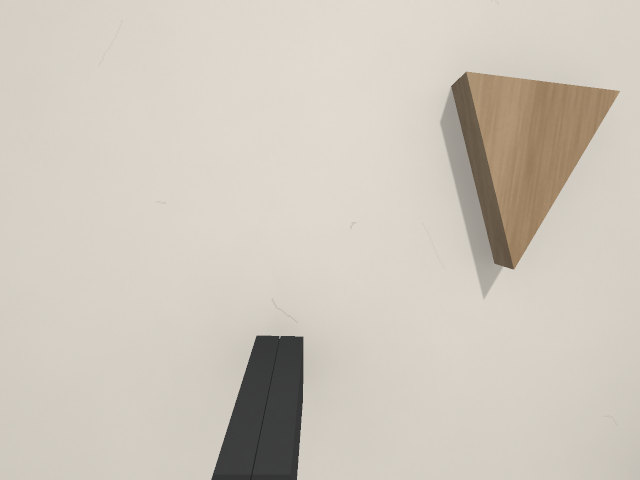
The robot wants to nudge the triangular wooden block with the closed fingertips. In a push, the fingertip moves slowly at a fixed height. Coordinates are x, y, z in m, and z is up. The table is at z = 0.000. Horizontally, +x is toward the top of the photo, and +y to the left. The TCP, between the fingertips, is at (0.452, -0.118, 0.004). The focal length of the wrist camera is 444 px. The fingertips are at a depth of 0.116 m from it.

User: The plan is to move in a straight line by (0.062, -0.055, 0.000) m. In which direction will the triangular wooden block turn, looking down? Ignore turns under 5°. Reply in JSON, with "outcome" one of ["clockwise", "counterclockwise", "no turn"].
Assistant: {"outcome": "clockwise"}
